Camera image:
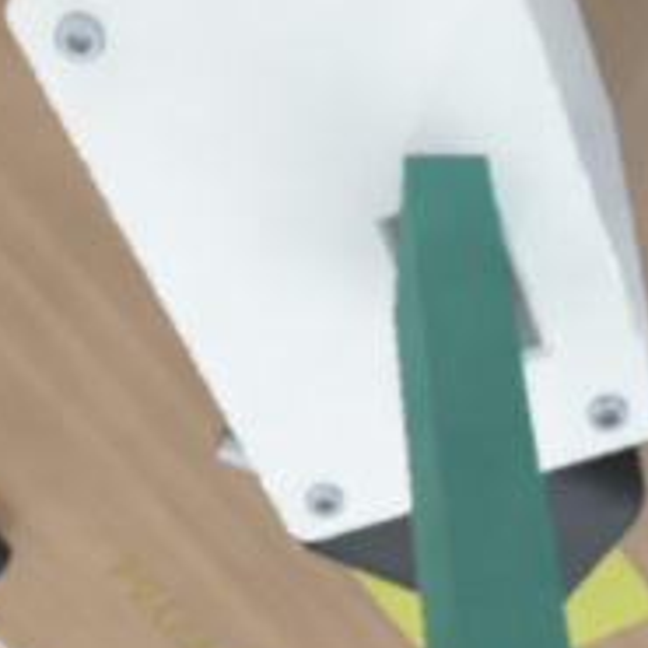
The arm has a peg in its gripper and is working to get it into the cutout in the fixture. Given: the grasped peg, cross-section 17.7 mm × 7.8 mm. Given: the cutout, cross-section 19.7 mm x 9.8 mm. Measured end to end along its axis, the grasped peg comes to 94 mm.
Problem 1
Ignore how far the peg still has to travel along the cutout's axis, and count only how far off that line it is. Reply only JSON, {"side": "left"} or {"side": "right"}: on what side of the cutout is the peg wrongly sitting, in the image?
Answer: {"side": "left"}

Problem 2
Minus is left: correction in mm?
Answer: 2.4 mm

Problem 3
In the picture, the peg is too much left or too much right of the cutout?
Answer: Too much left

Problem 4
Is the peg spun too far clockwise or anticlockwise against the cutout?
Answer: clockwise

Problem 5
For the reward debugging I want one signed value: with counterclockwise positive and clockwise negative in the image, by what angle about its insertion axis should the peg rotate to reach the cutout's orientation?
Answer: 24°

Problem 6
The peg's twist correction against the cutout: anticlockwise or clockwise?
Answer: The twist correction is anticlockwise.

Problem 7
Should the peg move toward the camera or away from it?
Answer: away

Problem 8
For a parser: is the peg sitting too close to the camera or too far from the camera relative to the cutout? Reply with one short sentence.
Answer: It is too close to the camera.

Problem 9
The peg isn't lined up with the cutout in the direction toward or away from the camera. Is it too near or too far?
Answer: Too near

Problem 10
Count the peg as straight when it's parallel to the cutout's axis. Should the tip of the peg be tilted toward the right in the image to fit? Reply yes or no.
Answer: yes

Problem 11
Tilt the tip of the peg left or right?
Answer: Right

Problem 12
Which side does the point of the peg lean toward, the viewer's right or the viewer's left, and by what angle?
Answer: The viewer's left, 2°
